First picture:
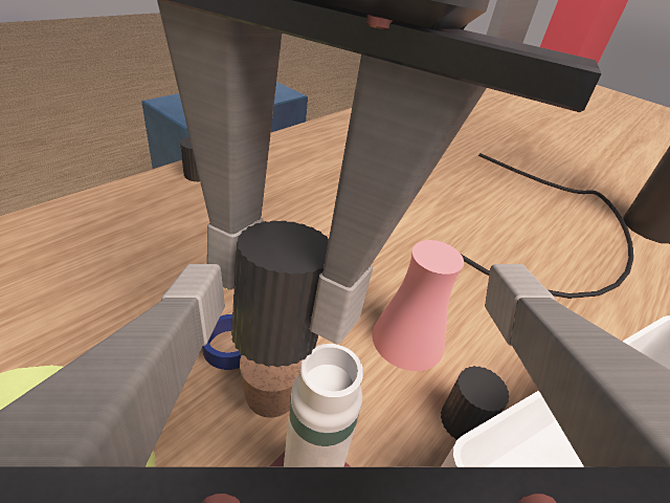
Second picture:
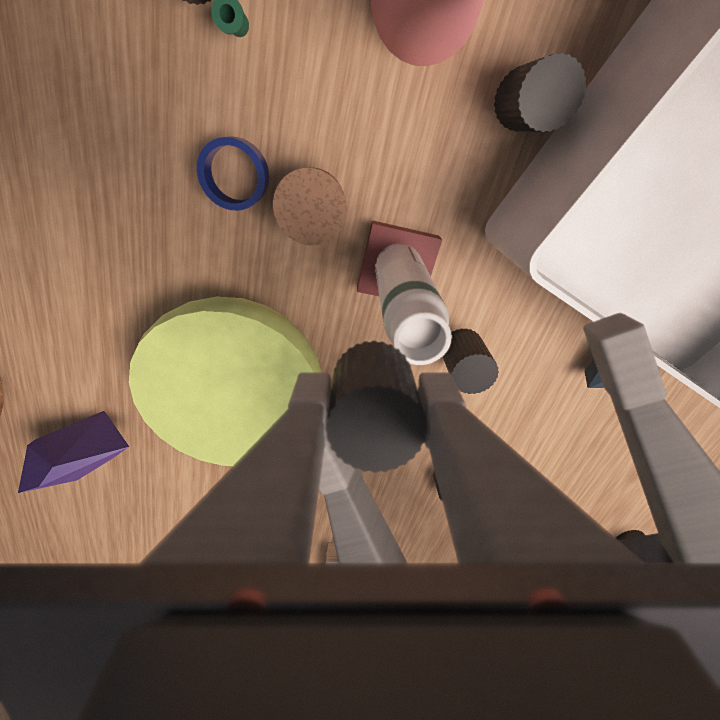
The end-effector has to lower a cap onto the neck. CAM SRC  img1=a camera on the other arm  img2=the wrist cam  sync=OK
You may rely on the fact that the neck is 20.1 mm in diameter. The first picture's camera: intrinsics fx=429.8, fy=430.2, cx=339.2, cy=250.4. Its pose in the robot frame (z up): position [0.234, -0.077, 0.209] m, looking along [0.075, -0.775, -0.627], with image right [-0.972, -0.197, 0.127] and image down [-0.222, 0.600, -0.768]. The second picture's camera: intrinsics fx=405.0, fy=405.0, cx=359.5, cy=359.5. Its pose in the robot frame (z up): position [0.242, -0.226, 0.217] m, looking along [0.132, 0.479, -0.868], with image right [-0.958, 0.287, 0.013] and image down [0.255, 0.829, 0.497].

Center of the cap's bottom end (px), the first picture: [275, 334]
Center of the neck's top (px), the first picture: [332, 368]
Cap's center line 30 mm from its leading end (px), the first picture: [286, 250]
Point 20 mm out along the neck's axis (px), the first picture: [340, 326]
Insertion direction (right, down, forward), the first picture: [-0.13, 0.77, 0.63]
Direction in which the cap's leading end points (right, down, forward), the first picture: [-0.18, 0.83, 0.53]
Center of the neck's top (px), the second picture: [422, 340]
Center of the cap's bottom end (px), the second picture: [372, 377]
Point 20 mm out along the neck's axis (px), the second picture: [431, 370]
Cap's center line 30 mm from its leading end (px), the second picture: [376, 427]
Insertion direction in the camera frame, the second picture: [-0.01, -0.50, 0.87]
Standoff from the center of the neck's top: 12.2 mm
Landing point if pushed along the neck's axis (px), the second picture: [371, 359]
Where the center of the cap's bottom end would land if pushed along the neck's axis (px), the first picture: [274, 359]

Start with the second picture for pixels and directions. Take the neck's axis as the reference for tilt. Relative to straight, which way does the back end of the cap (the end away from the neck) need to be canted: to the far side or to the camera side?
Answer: Far side

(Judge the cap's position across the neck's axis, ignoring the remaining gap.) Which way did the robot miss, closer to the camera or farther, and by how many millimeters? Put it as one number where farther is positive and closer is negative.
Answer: +3.5 mm

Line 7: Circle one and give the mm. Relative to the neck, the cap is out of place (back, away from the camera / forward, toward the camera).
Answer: Back, away from the camera, 3.5 mm

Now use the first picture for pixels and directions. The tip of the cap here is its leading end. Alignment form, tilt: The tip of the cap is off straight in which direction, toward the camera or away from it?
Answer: The tip is off straight by 7° toward the camera.
